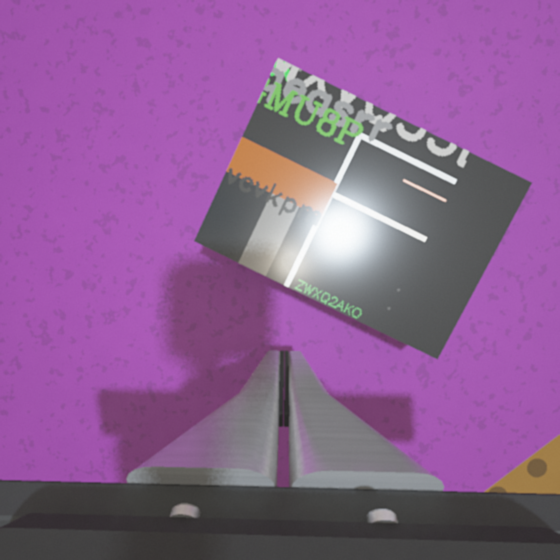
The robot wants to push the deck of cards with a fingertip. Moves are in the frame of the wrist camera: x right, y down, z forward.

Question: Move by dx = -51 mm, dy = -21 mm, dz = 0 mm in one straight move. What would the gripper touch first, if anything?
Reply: Nothing
